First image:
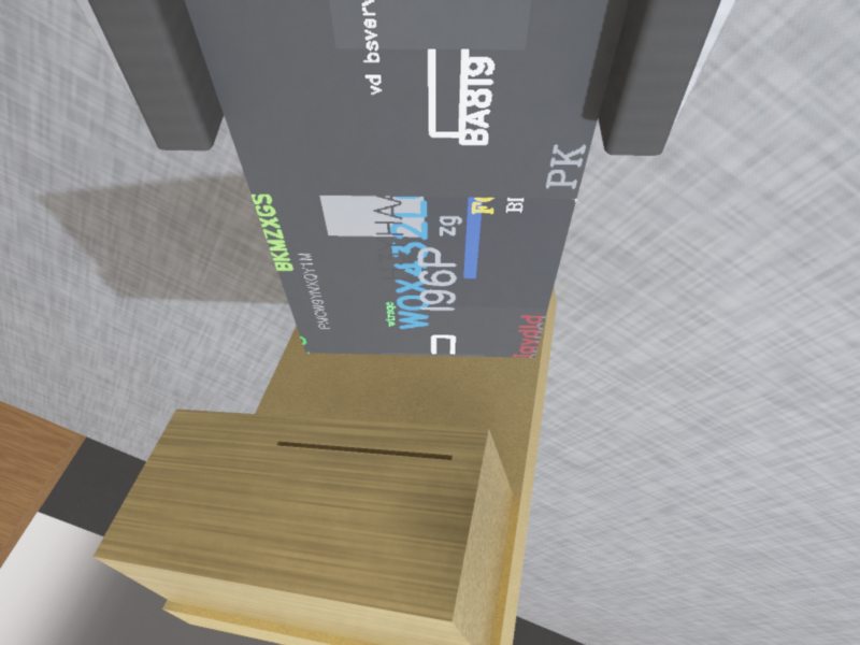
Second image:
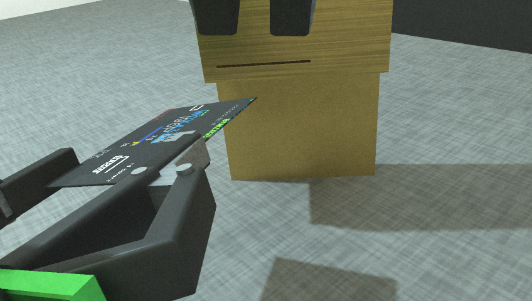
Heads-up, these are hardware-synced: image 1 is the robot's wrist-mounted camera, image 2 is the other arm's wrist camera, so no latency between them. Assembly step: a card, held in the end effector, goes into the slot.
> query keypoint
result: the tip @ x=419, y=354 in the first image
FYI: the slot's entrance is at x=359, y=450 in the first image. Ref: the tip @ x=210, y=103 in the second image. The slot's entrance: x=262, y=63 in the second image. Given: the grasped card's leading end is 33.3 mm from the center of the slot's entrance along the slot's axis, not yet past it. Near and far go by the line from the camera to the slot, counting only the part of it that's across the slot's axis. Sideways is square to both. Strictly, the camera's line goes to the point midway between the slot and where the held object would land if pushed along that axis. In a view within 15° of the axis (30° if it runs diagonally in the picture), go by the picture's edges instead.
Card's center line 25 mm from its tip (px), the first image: x=416, y=290
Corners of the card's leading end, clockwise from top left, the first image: x=312, y=350, x=528, y=354, x=529, y=358, x=311, y=353
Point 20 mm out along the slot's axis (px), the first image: x=333, y=411
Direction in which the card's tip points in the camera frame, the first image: [0.01, 0.56, 0.83]
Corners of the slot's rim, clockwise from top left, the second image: x=217, y=65, x=309, y=59, x=309, y=62, x=218, y=68
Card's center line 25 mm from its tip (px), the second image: x=186, y=121
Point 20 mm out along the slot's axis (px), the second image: x=260, y=76
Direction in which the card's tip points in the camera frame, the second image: [0.35, -0.42, 0.84]
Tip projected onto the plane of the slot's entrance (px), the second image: x=221, y=81
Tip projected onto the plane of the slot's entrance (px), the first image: x=453, y=428
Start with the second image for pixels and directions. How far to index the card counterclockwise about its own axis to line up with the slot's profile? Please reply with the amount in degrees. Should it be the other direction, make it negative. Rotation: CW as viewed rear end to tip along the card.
-11
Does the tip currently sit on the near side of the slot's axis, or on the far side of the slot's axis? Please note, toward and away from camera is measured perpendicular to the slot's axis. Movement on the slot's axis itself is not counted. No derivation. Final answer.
Far side
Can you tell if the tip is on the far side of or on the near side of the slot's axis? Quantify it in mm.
19 mm to the far side
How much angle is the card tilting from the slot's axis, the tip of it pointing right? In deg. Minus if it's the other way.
+17
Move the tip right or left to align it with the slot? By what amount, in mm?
19 mm right
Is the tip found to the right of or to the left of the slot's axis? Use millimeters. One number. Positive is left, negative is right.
+19
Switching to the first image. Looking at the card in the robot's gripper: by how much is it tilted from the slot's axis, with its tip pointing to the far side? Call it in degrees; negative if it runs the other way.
+14
